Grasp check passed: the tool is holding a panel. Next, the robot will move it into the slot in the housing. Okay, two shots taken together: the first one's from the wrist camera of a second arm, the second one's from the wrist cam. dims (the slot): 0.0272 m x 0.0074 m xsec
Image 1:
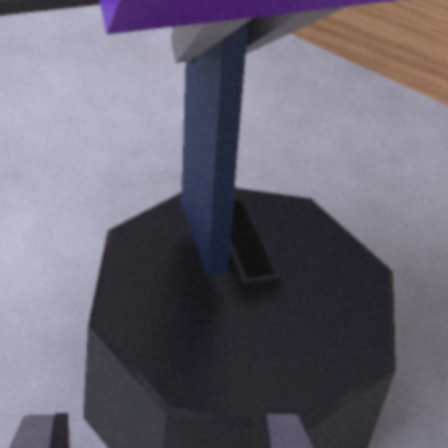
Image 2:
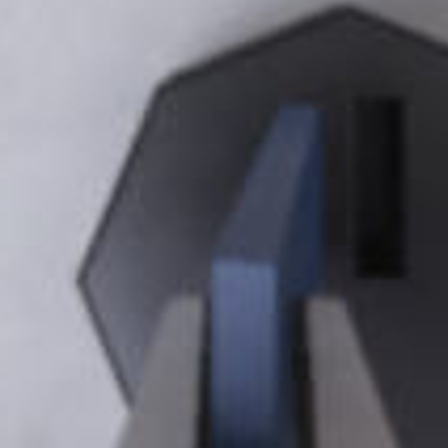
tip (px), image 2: (302, 189)
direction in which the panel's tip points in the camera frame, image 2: [0.10, -0.05, 0.99]
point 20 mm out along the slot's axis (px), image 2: (393, 208)
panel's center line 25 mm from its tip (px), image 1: (207, 177)
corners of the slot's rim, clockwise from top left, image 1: (216, 202), (241, 198), (274, 273), (247, 277)
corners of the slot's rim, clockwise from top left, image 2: (355, 97), (404, 97), (404, 279), (355, 279)
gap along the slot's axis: 2.7 mm
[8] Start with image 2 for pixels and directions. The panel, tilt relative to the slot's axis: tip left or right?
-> right
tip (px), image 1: (203, 236)
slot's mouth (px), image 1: (244, 237)
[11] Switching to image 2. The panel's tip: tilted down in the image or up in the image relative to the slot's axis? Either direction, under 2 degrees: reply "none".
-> up
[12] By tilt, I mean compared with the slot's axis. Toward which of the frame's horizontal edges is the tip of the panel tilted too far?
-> Toward the top edge
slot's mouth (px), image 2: (380, 187)
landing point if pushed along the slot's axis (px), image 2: (301, 186)
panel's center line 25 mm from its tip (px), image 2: (291, 229)
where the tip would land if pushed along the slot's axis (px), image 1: (202, 243)
